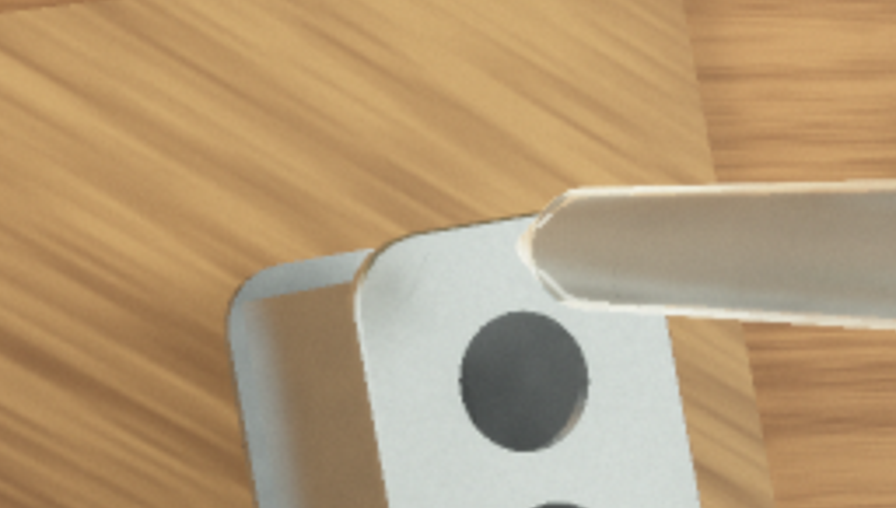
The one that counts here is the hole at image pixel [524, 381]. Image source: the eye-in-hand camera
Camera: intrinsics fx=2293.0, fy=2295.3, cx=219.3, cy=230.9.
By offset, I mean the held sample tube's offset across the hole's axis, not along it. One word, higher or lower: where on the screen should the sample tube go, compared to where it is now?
lower

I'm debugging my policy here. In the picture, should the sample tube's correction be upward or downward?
Downward

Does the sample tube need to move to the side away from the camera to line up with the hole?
Yes

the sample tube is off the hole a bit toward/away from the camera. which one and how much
toward, 5.3 mm

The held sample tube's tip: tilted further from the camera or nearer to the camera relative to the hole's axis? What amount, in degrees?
nearer, 5°

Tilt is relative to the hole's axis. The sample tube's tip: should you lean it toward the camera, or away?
away

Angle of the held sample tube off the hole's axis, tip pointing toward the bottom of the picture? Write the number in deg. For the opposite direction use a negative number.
-6

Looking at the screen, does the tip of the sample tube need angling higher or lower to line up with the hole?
Lower

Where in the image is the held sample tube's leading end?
(529, 247)

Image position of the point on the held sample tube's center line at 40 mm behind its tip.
(812, 253)

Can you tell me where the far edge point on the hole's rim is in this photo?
(588, 372)

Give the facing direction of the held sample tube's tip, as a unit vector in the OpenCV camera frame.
[-0.38, 0.00, 0.92]

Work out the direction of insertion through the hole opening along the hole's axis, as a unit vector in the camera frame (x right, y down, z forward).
[-0.29, 0.09, 0.95]

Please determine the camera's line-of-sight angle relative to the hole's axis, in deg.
24°

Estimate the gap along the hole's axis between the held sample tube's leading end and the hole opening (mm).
16.5 mm

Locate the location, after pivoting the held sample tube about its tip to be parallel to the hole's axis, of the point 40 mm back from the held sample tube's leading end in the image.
(764, 201)

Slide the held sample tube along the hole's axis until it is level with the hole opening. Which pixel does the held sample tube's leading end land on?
(456, 261)
